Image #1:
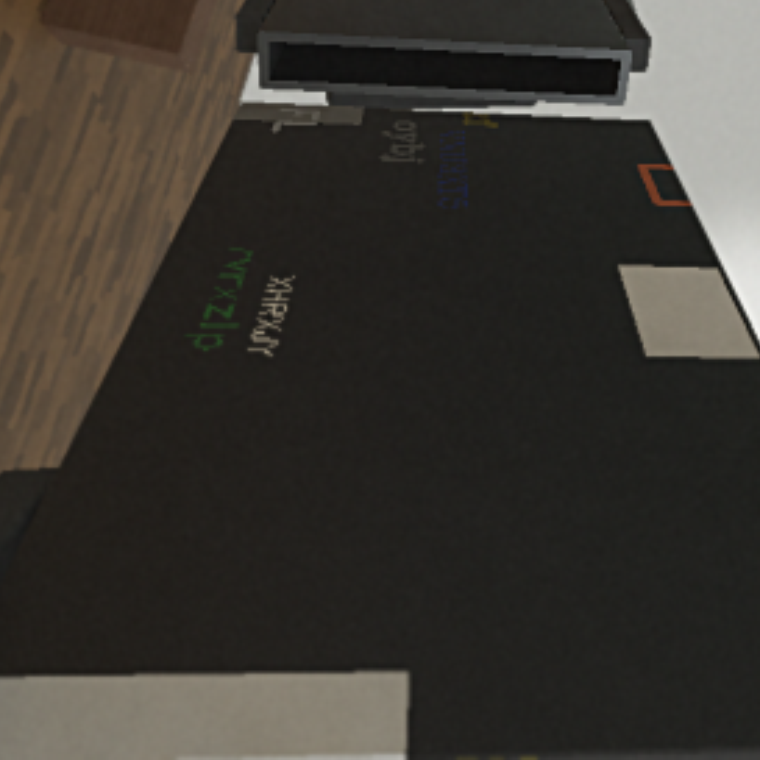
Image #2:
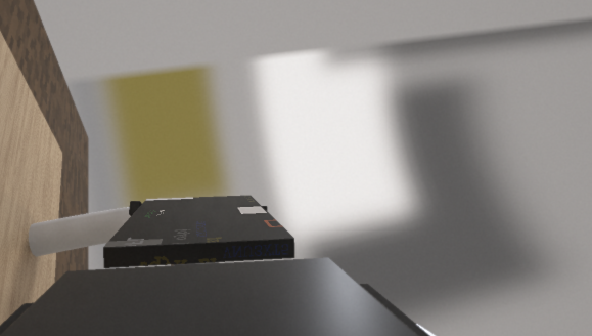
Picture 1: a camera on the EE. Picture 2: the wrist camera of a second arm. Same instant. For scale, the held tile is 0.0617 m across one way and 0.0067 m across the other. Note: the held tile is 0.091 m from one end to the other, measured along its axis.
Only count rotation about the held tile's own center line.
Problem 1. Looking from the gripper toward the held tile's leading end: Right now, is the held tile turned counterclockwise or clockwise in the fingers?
clockwise
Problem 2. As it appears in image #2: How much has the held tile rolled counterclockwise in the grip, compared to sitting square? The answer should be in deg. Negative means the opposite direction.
4.4
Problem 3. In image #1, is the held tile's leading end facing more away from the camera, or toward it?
away
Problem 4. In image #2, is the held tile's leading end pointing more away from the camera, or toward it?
toward
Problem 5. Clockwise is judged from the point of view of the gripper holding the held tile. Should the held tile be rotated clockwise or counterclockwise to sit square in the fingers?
counterclockwise
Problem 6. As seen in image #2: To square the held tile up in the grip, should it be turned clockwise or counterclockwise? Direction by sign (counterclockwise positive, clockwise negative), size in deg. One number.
-4.4
